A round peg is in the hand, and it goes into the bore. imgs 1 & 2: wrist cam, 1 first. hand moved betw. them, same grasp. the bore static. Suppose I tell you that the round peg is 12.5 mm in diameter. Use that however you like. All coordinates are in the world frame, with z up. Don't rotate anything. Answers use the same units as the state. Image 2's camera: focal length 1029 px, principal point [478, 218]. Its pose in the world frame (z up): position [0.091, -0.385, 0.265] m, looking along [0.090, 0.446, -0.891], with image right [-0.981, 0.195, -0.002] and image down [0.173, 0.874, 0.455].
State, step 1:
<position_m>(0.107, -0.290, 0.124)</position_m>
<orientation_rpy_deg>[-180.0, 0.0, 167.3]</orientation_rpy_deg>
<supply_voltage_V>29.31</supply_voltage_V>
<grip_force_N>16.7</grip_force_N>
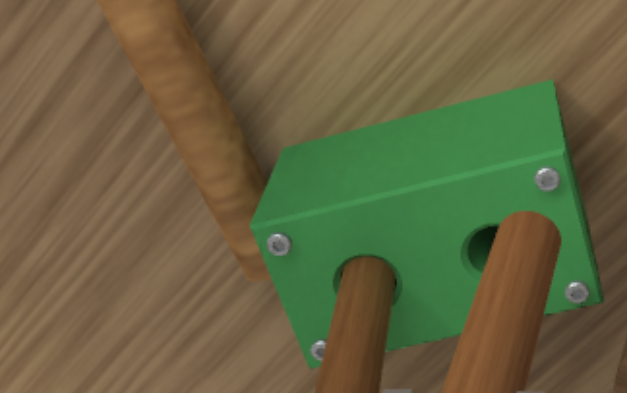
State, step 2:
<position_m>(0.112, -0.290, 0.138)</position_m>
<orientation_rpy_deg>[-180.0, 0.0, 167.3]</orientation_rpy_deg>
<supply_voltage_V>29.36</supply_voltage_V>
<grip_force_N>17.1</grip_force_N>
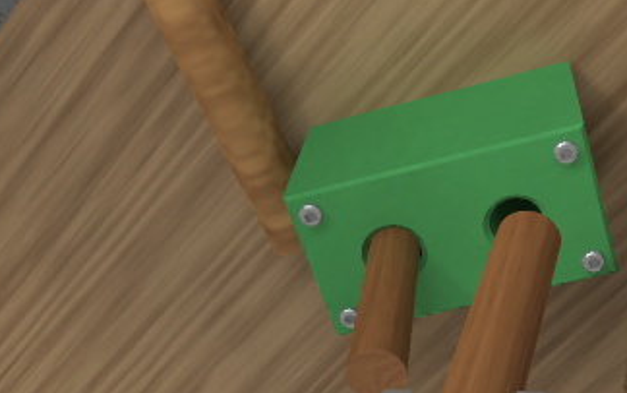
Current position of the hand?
(0.112, -0.290, 0.138)

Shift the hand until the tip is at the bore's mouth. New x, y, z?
(0.117, -0.270, 0.092)

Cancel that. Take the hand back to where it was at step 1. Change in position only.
(-0.005, 0.000, -0.014)

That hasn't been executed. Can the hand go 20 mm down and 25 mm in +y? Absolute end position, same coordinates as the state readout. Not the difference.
(0.112, -0.265, 0.118)
